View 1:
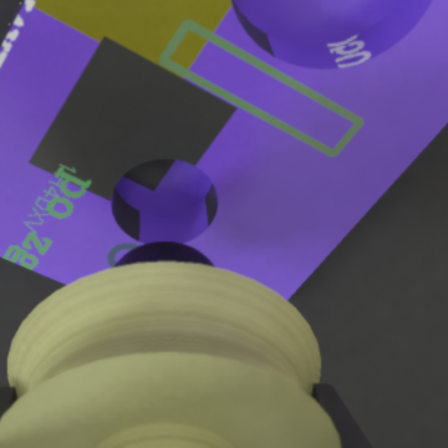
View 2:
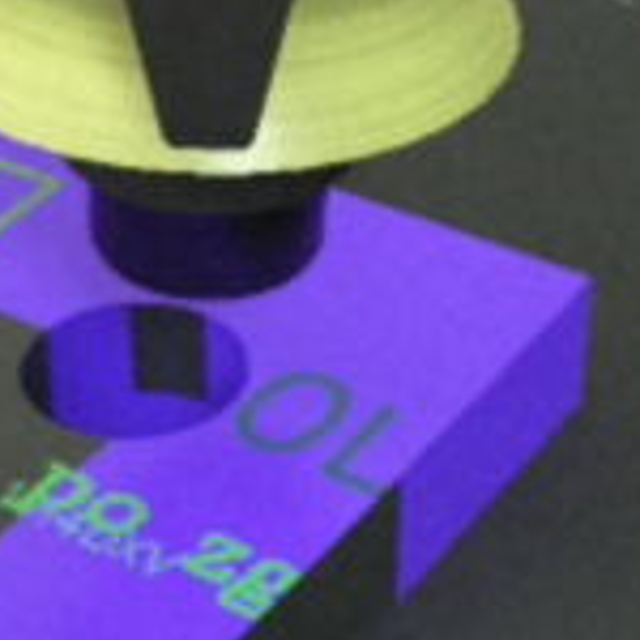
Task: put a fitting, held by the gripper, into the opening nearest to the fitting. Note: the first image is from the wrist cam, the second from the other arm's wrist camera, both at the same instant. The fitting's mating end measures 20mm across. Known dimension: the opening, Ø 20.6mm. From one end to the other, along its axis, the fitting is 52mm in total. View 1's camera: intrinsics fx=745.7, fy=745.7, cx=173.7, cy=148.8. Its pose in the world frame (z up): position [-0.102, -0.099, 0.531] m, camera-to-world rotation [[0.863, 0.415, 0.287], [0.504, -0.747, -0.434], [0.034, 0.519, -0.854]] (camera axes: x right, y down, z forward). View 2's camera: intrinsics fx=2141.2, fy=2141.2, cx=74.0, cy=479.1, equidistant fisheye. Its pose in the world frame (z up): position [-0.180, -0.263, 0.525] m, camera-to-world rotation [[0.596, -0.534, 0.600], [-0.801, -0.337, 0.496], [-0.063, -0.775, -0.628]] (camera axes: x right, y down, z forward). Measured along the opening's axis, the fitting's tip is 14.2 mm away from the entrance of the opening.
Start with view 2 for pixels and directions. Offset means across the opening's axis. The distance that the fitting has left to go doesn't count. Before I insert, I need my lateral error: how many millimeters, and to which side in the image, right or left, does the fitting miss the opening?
7 mm, right
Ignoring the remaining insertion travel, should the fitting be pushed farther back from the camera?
Yes.
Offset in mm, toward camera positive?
1 mm
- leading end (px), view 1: (164, 281)
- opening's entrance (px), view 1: (164, 204)
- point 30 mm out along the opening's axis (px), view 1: (169, 315)
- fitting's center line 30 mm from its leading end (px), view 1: (165, 424)
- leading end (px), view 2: (206, 236)
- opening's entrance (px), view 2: (134, 367)
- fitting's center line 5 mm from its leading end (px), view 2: (207, 186)
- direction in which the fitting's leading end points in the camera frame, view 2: [0.02, 0.76, 0.65]
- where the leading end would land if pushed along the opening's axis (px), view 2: (211, 371)
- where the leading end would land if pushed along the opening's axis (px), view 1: (162, 232)
